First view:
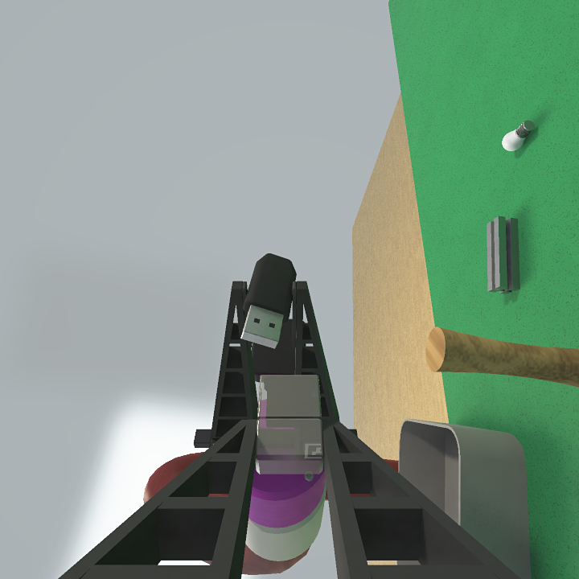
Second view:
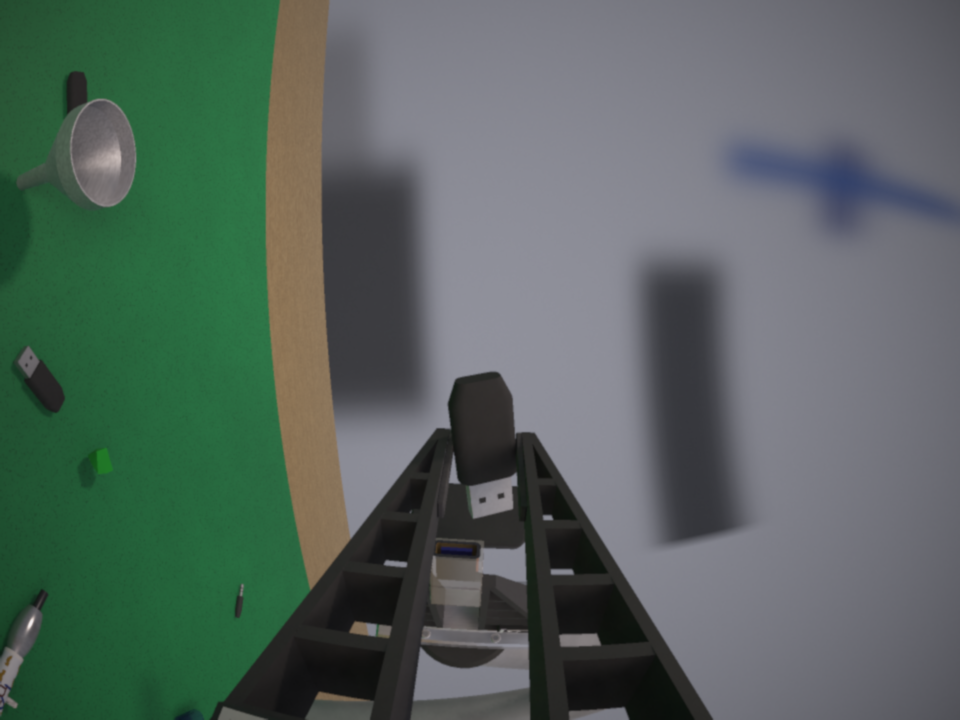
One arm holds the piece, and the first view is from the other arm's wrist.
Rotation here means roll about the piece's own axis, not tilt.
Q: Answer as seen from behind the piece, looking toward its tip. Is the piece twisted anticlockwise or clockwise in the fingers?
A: anticlockwise
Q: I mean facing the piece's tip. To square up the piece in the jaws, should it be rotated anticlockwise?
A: yes
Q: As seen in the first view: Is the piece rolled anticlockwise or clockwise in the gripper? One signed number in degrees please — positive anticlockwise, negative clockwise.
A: -18
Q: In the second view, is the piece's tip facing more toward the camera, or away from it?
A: away
